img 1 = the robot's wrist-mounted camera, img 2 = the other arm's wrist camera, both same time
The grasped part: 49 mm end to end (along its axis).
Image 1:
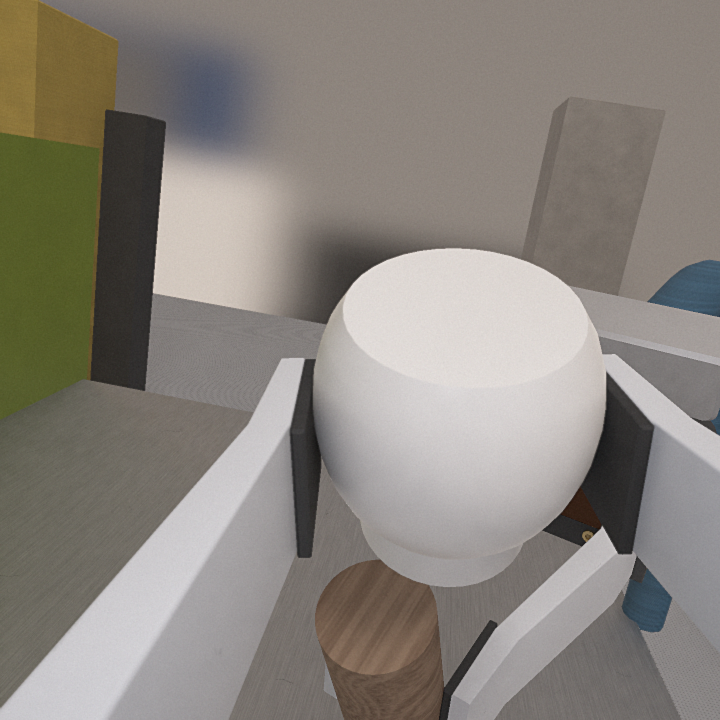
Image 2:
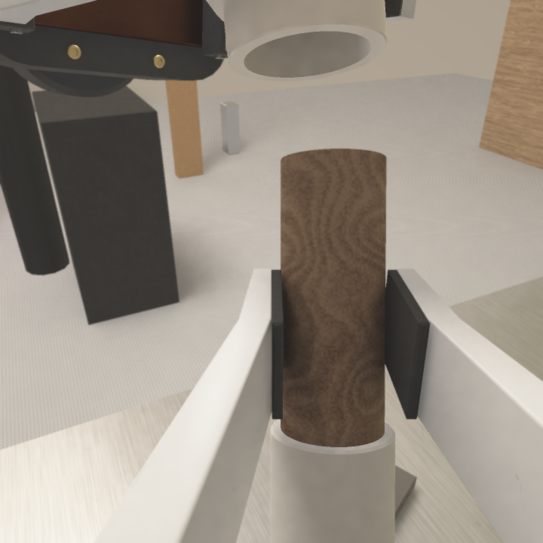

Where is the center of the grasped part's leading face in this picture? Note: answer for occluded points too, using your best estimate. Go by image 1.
(442, 513)
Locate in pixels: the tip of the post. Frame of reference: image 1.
(375, 613)
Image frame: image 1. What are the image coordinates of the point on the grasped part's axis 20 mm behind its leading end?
(449, 443)
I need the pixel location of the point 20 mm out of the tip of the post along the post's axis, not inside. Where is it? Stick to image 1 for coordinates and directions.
(363, 555)
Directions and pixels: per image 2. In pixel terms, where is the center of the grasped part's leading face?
(306, 57)
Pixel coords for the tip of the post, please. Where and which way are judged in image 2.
(332, 160)
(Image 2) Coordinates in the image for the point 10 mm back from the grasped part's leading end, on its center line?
(302, 6)
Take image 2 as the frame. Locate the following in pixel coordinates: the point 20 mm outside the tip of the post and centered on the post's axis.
(333, 76)
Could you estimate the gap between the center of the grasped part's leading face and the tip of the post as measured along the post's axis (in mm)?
18
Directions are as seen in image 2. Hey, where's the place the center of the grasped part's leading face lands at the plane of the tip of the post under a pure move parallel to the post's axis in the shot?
(306, 144)
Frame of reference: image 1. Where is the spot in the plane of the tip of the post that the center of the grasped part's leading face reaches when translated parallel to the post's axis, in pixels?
(445, 565)
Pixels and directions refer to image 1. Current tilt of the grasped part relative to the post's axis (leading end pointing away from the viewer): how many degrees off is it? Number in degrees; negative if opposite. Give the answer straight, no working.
0
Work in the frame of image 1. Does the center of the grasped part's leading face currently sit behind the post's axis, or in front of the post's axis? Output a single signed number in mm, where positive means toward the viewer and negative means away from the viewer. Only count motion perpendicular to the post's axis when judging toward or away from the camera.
-9
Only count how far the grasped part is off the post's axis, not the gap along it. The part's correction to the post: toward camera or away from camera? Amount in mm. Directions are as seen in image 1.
Toward camera, 9 mm.
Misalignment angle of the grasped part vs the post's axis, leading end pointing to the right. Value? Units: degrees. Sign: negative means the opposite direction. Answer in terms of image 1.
-6
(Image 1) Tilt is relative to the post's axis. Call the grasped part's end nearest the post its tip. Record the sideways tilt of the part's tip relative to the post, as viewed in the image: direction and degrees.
Left, 6°
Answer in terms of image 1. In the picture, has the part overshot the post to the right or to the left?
It has overshot to the right.
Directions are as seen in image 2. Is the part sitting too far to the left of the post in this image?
Yes
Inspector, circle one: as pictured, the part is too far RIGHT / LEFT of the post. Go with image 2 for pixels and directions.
Left
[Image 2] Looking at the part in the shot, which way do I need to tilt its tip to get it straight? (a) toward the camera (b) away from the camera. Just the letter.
a
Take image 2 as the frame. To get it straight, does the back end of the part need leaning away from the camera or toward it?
Away from the camera
